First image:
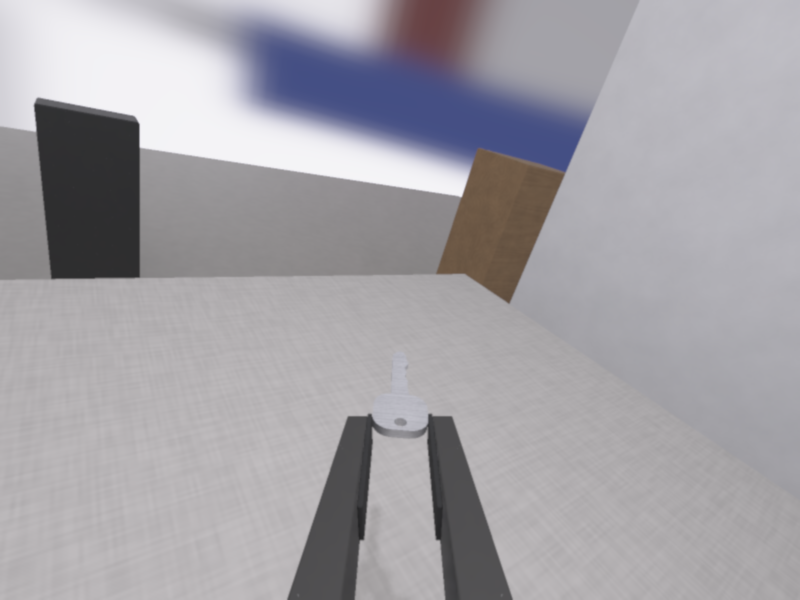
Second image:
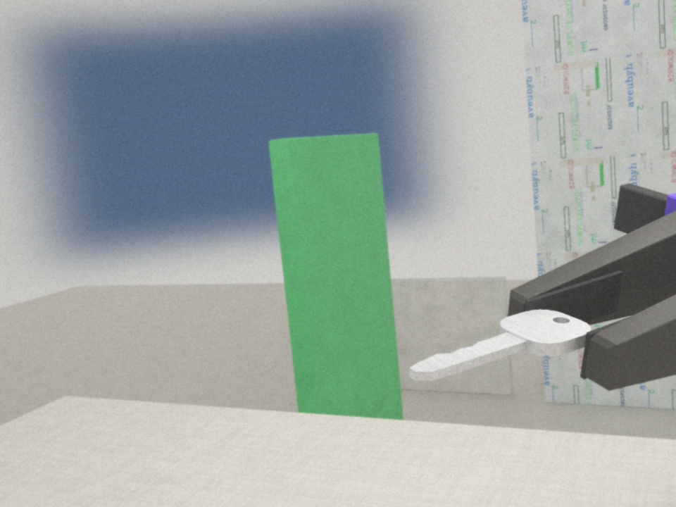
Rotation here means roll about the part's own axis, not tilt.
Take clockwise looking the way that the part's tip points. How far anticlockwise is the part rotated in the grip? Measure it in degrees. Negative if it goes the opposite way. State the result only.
-6
